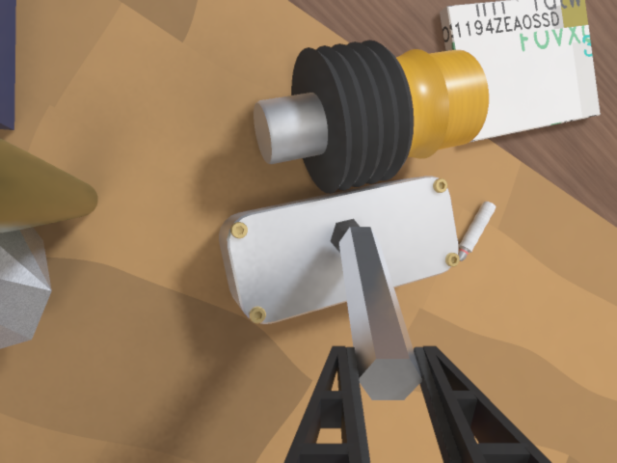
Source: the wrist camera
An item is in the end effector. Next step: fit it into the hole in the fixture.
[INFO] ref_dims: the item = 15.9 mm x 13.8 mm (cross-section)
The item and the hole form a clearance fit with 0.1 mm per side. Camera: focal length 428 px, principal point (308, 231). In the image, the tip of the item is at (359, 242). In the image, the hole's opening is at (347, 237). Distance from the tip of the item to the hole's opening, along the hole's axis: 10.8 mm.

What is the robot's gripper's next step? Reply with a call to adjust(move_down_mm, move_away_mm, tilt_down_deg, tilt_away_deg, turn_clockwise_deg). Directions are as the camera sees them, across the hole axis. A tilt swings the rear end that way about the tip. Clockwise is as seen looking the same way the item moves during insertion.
adjust(-1.5, -0.6, -27, 14, -8)

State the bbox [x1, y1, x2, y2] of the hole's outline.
[330, 219, 364, 255]

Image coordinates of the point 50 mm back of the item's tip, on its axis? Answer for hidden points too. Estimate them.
(377, 324)

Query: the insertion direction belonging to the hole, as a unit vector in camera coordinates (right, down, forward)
[-0.30, -0.04, 0.95]

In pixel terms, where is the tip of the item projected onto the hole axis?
(358, 238)
